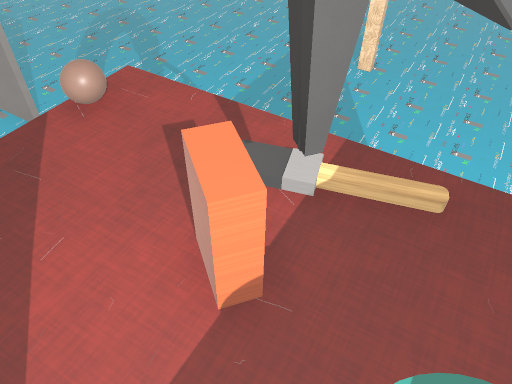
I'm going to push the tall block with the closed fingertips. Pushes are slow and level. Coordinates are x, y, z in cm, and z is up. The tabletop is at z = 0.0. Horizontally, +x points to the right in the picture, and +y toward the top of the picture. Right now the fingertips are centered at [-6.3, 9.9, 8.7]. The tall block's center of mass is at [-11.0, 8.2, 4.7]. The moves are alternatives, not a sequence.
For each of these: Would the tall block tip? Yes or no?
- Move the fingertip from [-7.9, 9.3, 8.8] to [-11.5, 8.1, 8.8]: Yes
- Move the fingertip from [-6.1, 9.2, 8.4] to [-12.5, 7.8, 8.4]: Yes
